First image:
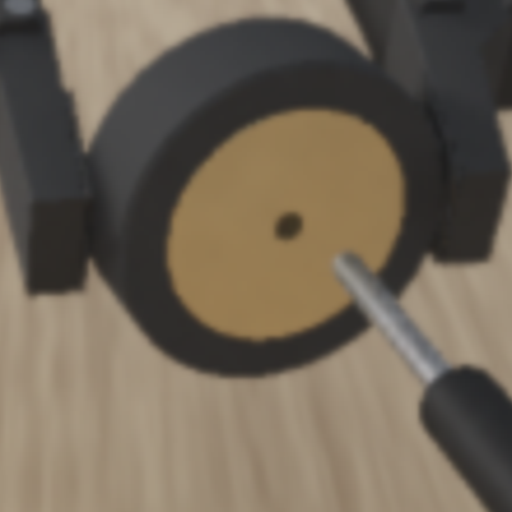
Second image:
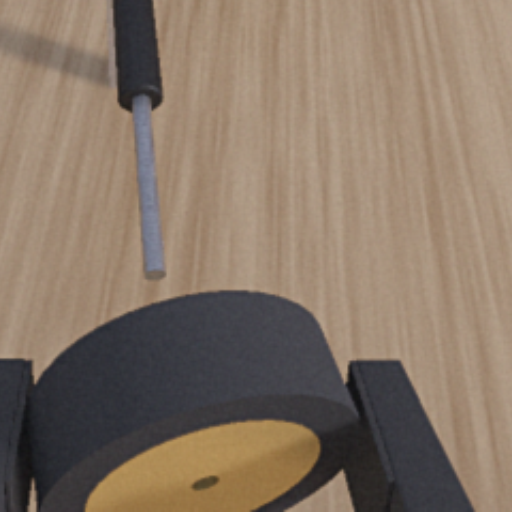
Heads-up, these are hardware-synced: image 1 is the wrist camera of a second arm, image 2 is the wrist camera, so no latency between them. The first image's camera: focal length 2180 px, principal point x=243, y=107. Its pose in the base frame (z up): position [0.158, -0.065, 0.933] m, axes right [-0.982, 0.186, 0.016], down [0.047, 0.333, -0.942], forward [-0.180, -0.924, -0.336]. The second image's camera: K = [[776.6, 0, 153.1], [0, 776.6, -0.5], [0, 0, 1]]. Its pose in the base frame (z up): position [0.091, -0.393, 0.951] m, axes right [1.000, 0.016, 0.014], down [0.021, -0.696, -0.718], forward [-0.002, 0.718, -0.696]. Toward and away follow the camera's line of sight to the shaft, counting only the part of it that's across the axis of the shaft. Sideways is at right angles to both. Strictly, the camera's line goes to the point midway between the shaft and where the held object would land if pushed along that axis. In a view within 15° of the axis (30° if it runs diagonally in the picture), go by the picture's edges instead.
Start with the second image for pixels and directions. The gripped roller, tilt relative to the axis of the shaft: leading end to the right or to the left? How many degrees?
8.8° left
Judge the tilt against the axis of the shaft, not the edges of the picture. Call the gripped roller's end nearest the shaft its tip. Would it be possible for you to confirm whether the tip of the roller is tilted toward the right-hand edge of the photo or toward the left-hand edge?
It is tilted toward the left-hand edge.
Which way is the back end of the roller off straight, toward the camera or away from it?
Toward the camera, by 6.1°.
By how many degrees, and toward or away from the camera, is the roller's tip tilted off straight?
6.1 degrees, away from the camera.
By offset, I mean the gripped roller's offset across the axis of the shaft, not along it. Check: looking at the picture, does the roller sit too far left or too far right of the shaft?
Too far right
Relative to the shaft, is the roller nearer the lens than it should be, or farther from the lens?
Farther
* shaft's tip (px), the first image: x=346, y=266
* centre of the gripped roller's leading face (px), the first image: x=288, y=226
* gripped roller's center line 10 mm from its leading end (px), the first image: x=259, y=195
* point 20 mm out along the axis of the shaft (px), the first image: x=302, y=211
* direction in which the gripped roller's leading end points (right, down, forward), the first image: [0.41, 0.42, -0.81]
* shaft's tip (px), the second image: x=155, y=275
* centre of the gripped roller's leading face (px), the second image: x=178, y=377
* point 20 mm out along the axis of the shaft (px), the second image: x=164, y=389
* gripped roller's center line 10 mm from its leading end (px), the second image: x=193, y=437
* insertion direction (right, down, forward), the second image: [-0.08, -0.70, 0.71]
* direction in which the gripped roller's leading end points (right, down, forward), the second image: [-0.22, -0.59, 0.77]
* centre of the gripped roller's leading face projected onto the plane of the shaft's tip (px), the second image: x=169, y=277
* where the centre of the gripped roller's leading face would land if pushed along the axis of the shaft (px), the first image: x=328, y=276
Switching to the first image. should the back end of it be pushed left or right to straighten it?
right
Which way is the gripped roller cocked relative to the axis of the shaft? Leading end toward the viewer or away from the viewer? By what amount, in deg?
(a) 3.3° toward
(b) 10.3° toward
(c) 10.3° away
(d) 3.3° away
c
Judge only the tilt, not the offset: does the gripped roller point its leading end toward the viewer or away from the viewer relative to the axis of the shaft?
away
